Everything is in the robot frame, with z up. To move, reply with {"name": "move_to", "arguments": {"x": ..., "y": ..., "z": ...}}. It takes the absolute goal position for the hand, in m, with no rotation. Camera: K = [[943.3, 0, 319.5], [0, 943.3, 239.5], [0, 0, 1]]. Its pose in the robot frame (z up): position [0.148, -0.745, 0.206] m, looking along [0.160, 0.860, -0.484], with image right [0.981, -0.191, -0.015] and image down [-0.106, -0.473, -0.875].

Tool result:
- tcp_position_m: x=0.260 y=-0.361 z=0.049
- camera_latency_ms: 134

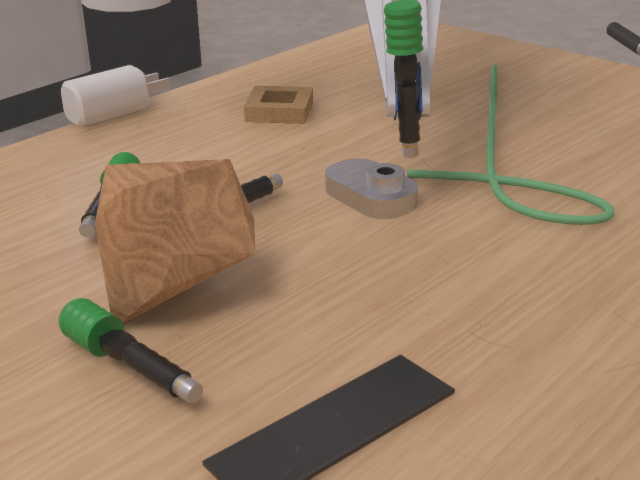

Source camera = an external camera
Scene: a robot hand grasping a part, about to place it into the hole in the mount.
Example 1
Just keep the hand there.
{"name": "move_to", "arguments": {"x": 0.260, "y": -0.361, "z": 0.049}}
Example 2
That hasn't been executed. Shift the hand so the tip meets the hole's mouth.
{"name": "move_to", "arguments": {"x": 0.251, "y": -0.352, "z": 0.038}}
